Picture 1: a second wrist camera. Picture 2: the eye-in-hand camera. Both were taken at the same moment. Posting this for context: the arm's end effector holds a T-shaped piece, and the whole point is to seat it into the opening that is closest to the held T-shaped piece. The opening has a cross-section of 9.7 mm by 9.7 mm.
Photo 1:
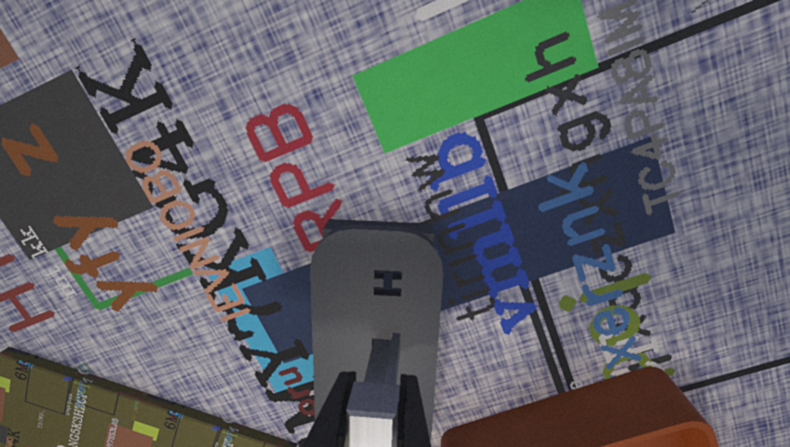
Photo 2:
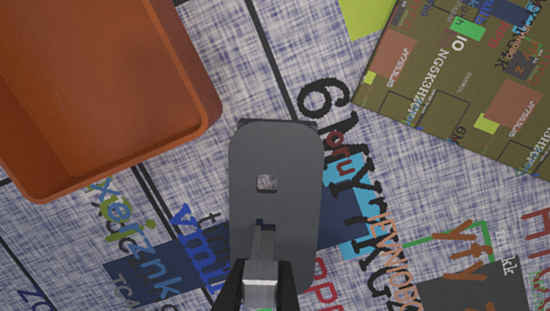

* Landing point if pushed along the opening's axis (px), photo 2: (264, 230)
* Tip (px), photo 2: (264, 233)
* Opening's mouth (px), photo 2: (265, 227)
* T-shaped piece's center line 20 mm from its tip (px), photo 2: (262, 259)
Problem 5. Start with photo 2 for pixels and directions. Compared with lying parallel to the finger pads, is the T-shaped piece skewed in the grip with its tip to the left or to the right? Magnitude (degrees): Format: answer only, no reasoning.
2.1 degrees left
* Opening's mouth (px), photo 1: (385, 344)
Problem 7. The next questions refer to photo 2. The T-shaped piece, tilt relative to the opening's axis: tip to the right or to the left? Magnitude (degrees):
2.1 degrees left
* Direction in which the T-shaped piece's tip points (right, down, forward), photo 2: [0.01, -0.32, 0.95]
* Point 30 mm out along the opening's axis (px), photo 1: (378, 405)
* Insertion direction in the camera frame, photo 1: [0.05, -0.32, 0.95]
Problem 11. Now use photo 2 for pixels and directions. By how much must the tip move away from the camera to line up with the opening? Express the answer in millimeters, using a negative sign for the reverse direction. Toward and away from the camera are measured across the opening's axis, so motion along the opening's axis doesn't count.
-2
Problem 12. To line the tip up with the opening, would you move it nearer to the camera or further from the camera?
Nearer
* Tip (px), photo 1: (387, 342)
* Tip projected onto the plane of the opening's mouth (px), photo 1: (387, 339)
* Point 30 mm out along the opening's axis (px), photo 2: (260, 268)
